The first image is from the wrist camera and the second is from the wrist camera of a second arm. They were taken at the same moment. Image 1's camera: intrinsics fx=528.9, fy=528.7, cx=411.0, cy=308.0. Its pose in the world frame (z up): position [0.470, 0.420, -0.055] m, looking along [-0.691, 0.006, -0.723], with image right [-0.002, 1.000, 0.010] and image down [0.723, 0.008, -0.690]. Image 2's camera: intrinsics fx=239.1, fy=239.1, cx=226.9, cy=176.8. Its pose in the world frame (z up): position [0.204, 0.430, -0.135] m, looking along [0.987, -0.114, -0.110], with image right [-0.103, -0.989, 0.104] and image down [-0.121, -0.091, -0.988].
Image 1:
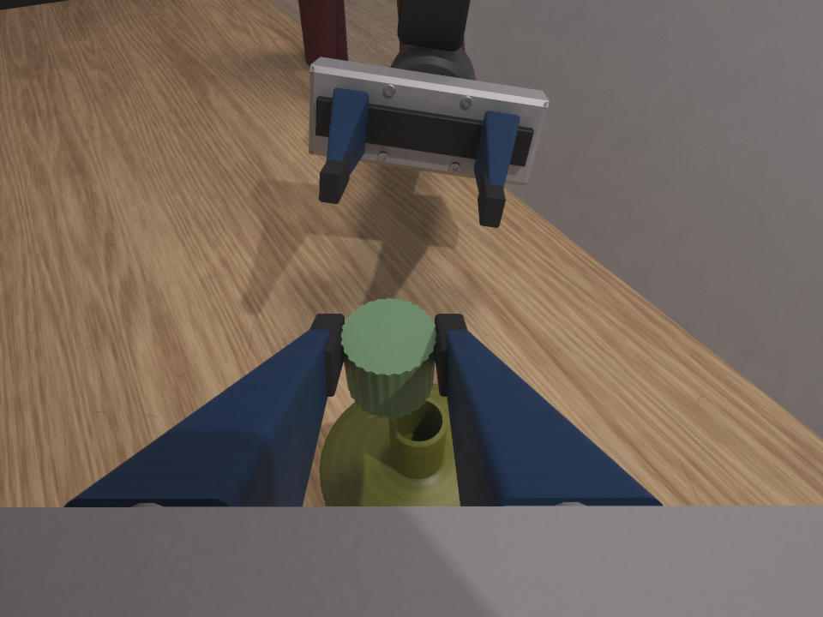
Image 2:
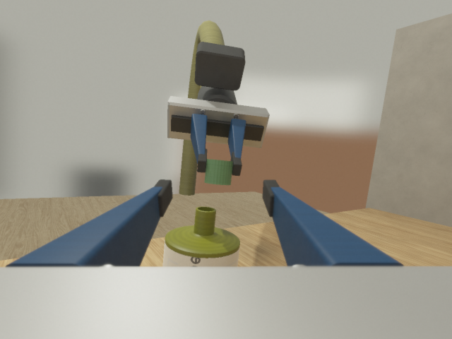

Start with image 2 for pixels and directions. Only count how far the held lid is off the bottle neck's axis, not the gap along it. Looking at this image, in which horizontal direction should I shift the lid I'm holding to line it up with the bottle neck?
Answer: To the left.
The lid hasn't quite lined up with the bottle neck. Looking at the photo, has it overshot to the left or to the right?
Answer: It has overshot to the right.
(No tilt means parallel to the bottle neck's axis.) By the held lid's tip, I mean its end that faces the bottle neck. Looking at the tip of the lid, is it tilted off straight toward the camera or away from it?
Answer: Toward
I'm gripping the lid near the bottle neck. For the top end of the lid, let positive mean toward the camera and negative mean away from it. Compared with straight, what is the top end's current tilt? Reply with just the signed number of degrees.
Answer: -4
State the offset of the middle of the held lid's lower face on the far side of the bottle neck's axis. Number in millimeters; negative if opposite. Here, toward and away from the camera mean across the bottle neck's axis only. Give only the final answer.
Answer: +2.2
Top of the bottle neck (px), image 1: (418, 419)
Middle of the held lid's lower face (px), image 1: (390, 380)
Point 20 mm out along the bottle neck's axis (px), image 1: (419, 376)
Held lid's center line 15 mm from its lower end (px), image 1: (389, 344)
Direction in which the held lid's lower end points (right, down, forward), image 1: [-0.01, 0.64, 0.77]
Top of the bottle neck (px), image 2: (206, 209)
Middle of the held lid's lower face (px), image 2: (217, 183)
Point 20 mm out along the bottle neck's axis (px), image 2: (208, 184)
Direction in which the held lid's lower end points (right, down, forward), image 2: [-0.10, 0.99, 0.04]
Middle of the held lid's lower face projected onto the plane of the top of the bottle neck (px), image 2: (215, 209)
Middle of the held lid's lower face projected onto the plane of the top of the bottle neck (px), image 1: (392, 425)
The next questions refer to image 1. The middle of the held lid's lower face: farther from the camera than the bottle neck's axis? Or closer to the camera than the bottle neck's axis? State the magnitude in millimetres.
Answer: Closer, 1.7 mm
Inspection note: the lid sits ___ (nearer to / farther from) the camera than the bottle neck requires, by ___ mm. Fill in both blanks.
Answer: Nearer to, 1.7 mm
